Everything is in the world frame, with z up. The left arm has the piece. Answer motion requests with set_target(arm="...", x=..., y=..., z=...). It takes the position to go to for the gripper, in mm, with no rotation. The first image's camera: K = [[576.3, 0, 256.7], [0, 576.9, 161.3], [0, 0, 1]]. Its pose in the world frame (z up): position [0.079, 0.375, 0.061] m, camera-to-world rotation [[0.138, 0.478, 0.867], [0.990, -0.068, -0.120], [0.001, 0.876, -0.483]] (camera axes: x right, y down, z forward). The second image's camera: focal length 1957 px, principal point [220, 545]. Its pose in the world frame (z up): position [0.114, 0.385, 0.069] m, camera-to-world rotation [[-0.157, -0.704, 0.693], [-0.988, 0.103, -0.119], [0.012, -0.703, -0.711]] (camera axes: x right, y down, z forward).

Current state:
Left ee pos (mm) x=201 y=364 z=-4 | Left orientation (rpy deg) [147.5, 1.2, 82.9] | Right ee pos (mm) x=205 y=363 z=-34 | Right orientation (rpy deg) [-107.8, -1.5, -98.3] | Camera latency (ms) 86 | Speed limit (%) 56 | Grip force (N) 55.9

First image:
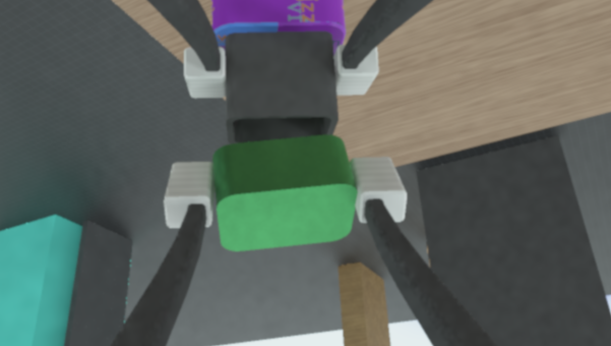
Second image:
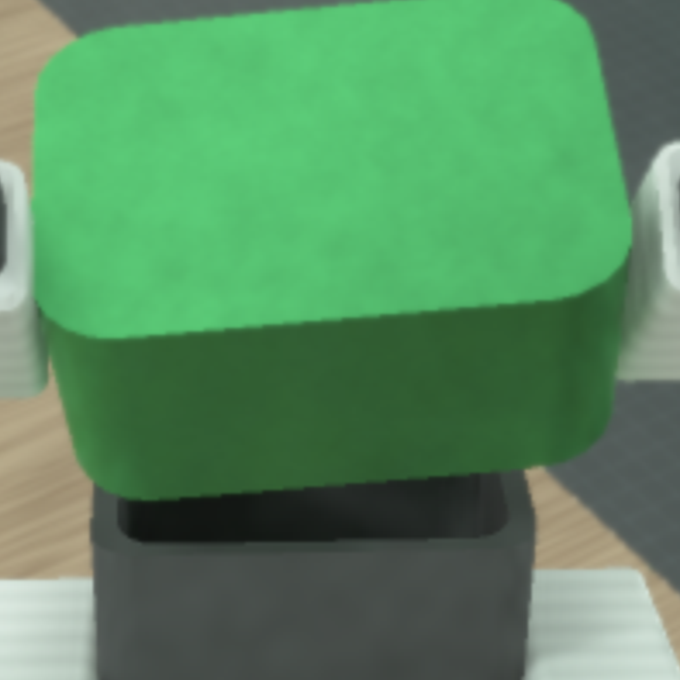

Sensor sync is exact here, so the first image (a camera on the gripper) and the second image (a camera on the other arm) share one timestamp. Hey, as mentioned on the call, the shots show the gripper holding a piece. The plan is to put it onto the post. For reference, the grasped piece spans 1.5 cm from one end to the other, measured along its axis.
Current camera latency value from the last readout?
86 ms
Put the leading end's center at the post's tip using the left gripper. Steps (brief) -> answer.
Now at x=201 y=364 z=-4
Move by x=1 y=1 z=-12
x: 201 + 1 = 202
y: 364 + 1 = 365
z: -4 - 12 = -16
=> set_target(arm="left", x=202, y=365, z=-16)
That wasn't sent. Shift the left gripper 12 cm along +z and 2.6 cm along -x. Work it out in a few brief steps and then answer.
Now at x=201 y=364 z=-4
Move by x=-26 y=0 z=120
x: 201 - 26 = 175
y: 364 + 0 = 364
z: -4 + 120 = 116
=> set_target(arm="left", x=175, y=364, z=116)
